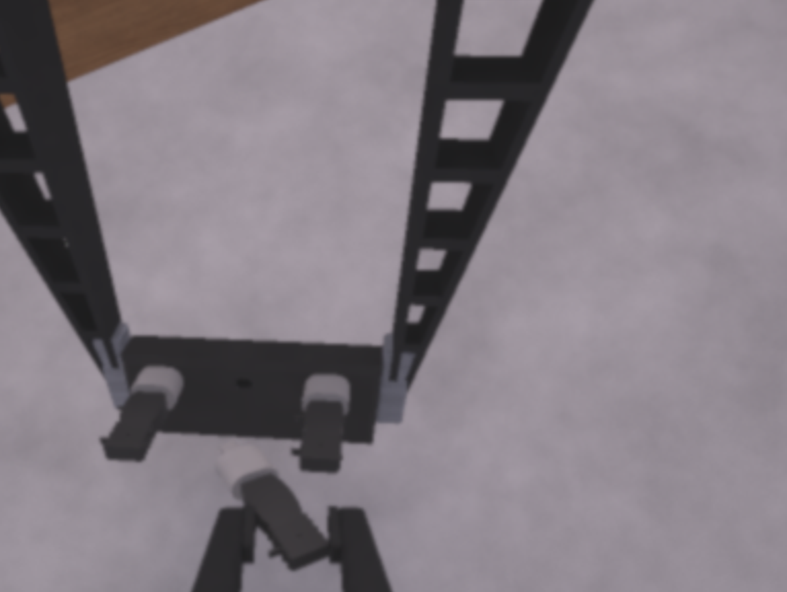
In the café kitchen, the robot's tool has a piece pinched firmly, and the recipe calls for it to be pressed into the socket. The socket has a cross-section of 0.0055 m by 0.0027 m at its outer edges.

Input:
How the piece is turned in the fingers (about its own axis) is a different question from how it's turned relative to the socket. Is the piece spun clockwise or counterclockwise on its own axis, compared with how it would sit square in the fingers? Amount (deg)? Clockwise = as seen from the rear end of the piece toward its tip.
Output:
Can't tell exactly from this view: somewhere between 26° clockwise and 6° counterclockwise. A closer look or another angle would help.
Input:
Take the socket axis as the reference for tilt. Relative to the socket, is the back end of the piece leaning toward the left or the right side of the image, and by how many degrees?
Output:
Toward the right side, 33 degrees
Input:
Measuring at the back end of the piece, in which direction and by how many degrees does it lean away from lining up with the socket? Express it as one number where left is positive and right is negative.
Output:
-33°
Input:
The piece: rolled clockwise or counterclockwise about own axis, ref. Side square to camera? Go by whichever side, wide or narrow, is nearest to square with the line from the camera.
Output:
Clockwise
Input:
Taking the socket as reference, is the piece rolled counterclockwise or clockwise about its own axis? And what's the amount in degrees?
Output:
Can't tell exactly from this view: probably between 19° clockwise and 13° counterclockwise. A closer look or another angle would help.
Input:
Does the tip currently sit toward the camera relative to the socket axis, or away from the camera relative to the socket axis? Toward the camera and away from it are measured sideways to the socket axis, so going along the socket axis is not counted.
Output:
Away
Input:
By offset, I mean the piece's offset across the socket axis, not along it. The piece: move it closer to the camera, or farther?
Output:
Closer
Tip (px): [227, 445]
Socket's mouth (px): [243, 383]
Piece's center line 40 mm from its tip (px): [296, 539]
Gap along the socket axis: 29.1 mm
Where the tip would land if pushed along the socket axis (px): [243, 391]
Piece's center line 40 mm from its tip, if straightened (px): [195, 548]
